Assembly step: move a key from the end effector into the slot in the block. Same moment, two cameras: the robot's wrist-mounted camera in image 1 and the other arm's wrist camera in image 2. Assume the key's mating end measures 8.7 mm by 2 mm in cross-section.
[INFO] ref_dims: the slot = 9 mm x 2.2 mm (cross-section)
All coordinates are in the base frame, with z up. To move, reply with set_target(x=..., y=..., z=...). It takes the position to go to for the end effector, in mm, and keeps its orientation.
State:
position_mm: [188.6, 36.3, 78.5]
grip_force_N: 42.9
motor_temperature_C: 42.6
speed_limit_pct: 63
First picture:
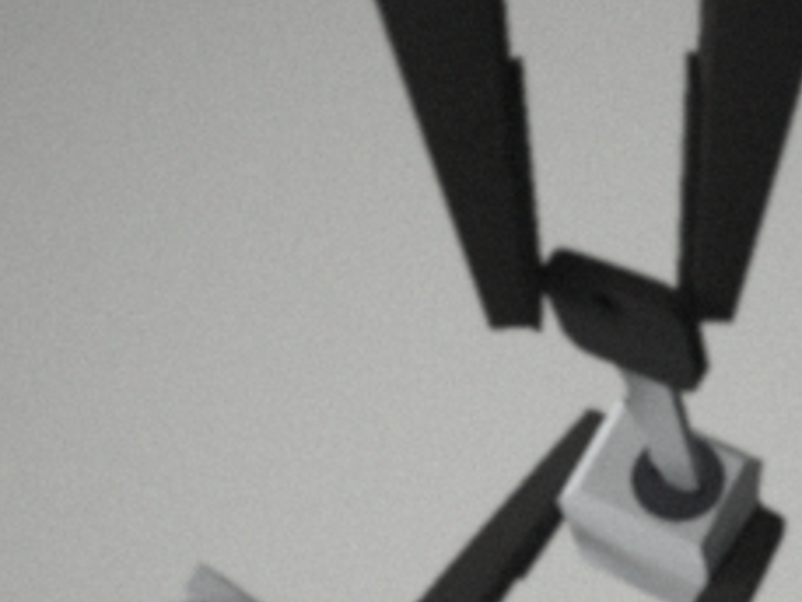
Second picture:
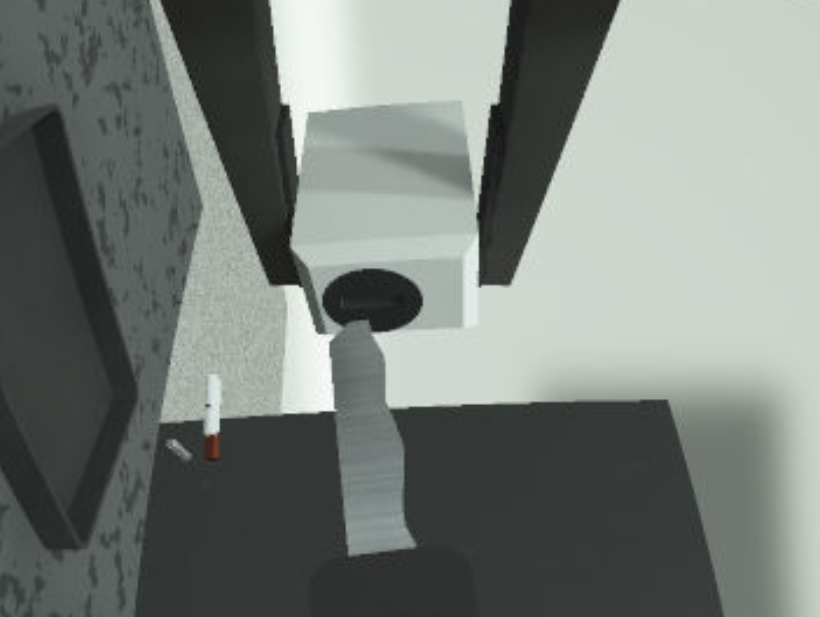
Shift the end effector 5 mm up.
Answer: set_target(x=188.6, y=36.3, z=83.5)
